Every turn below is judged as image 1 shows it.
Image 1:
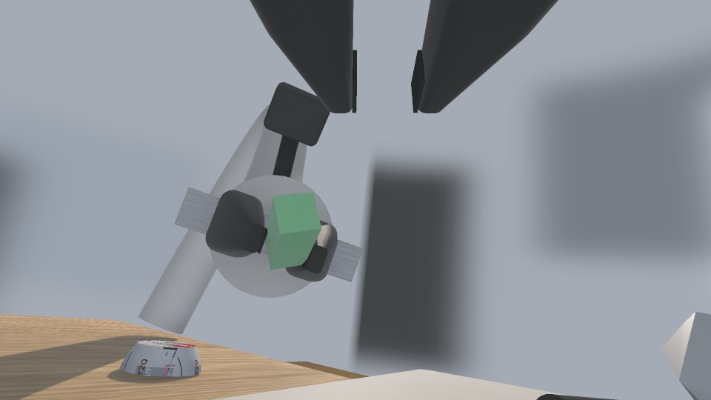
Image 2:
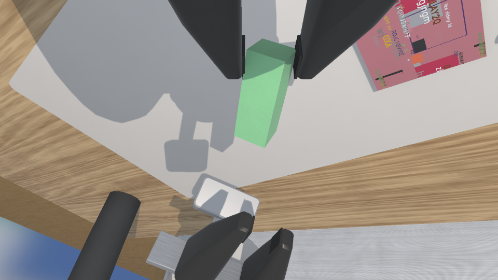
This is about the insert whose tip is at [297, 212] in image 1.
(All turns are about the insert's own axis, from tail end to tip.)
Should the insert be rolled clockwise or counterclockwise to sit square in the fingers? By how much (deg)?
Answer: clockwise, 25.5°
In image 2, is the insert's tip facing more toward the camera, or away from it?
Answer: away
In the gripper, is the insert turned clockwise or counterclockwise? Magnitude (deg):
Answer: counterclockwise, 25.5°
